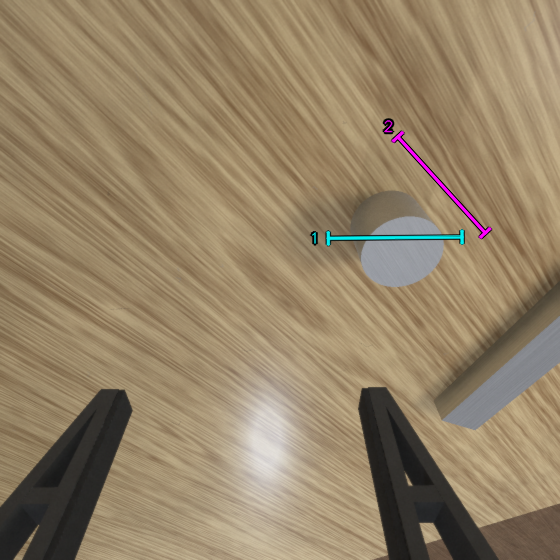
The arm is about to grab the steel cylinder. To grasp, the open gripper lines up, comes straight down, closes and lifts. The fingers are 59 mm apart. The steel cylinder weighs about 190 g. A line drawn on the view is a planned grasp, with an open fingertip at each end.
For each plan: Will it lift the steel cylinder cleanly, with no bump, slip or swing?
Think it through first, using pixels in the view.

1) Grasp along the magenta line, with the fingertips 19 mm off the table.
Open fingertips: (397, 136) and (485, 232)
Way in: clear.
Between the pads: nothing. They close 7 mm to the side of it.
Answer: No
